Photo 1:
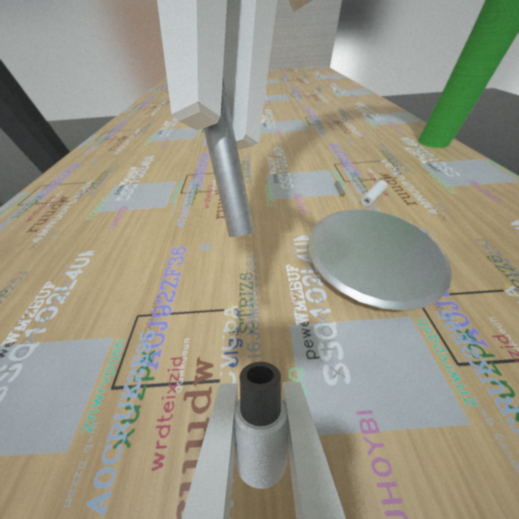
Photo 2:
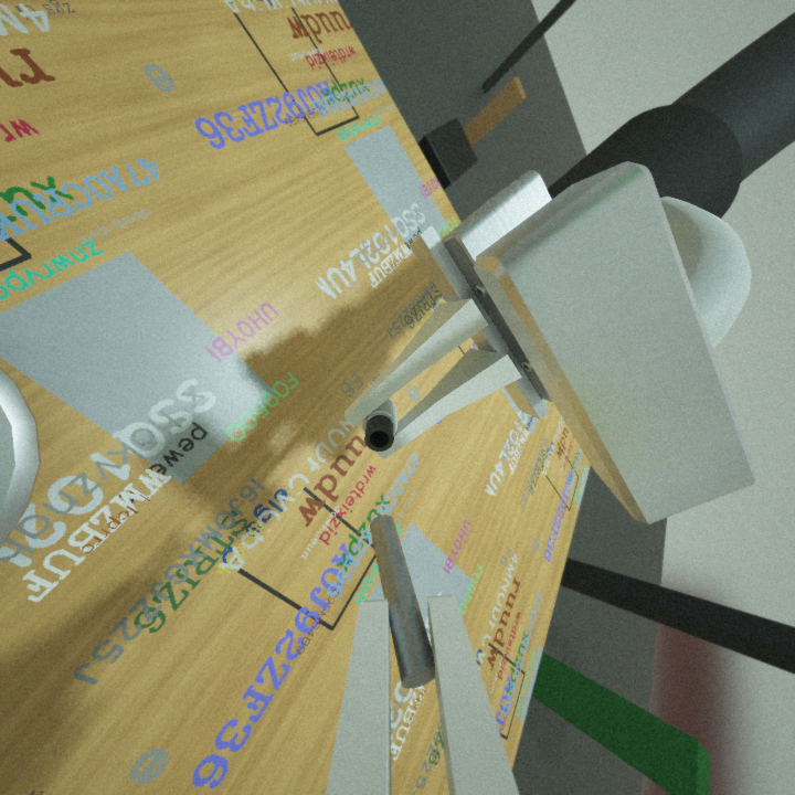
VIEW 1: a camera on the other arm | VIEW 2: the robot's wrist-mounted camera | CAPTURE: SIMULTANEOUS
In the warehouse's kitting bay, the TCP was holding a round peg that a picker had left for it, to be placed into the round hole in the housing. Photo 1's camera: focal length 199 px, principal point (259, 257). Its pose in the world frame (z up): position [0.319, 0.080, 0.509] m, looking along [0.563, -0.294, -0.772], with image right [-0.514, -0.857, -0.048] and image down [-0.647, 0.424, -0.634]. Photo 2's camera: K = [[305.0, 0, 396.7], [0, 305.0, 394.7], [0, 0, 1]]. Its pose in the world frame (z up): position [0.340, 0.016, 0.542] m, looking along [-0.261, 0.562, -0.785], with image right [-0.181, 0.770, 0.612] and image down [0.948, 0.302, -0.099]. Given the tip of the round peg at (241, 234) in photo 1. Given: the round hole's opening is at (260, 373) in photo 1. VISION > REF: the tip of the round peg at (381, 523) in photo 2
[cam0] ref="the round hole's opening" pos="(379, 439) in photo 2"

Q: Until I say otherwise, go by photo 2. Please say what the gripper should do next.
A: Swing the round peg's rear end 12° left and 4° toward the camera, pivoting on its tip. Move the round peg 0.002 m left and 0.004 m toward the camera. Then guide it straight in.
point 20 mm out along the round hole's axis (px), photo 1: (259, 295)
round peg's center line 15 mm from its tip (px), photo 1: (227, 168)
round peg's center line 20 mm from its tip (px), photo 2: (402, 605)
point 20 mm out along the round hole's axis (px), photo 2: (377, 474)
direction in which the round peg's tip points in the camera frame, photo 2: [-0.24, -0.43, 0.87]
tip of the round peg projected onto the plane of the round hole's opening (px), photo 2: (383, 449)
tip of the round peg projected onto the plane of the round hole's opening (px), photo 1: (244, 370)
